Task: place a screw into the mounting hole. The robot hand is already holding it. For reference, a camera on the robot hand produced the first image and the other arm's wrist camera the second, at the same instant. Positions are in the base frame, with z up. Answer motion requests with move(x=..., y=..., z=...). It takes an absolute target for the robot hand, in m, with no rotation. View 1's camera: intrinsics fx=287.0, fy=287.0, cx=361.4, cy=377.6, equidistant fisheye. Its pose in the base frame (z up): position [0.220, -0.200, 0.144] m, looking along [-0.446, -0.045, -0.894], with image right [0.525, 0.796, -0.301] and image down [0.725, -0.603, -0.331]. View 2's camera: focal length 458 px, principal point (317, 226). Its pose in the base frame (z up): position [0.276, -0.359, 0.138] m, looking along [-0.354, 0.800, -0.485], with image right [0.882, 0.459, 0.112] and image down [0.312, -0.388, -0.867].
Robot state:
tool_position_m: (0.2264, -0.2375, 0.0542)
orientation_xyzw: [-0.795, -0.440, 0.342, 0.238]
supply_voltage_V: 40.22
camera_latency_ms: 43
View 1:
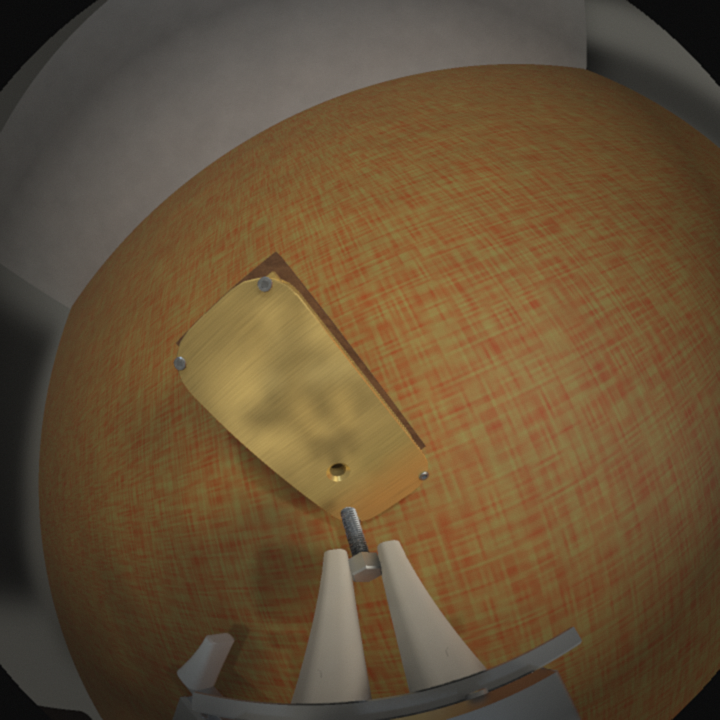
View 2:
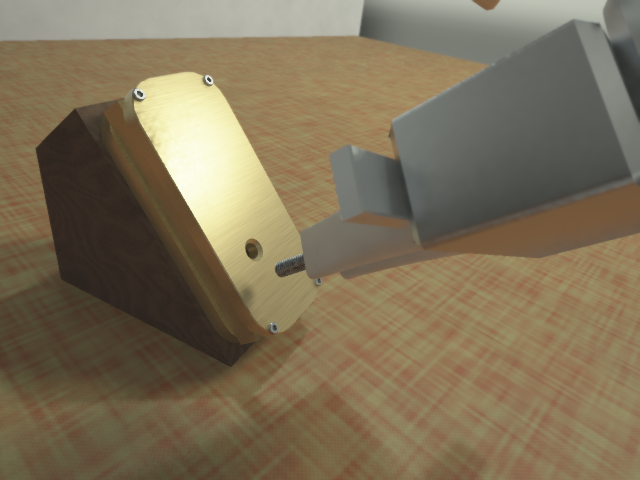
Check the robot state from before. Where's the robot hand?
(0.2264, -0.2375, 0.0542)

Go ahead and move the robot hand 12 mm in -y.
move(x=0.2264, y=-0.2495, z=0.0542)
